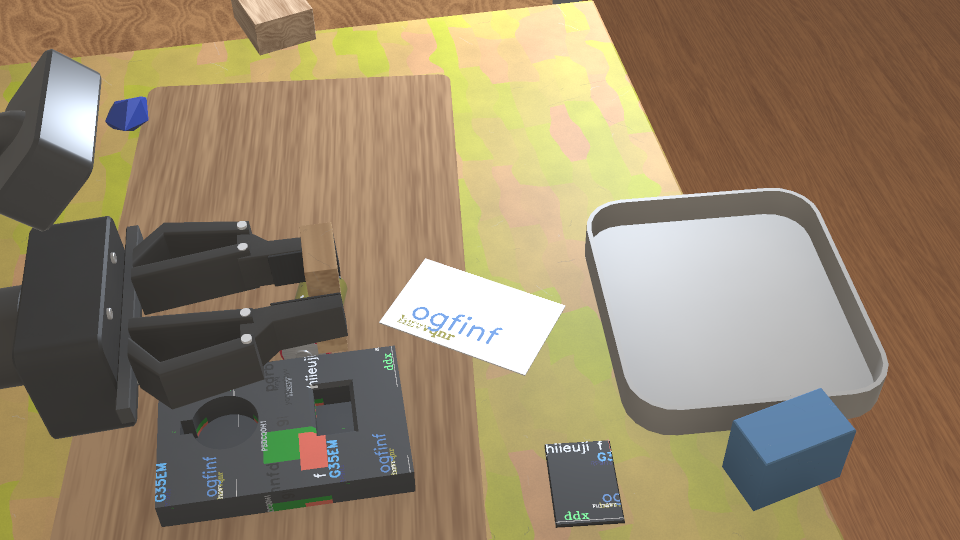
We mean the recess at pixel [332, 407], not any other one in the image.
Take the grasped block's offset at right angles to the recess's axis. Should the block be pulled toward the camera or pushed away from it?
pulled
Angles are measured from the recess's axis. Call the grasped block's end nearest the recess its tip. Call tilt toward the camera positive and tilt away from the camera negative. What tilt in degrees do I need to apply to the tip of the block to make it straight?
+11.5°
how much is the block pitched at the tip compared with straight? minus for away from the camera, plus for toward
-11.5°
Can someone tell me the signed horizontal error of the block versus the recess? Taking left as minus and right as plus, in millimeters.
+4 mm
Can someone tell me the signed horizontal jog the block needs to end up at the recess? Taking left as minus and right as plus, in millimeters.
-4 mm
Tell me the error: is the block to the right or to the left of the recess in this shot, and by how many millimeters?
To the right, 4 millimeters
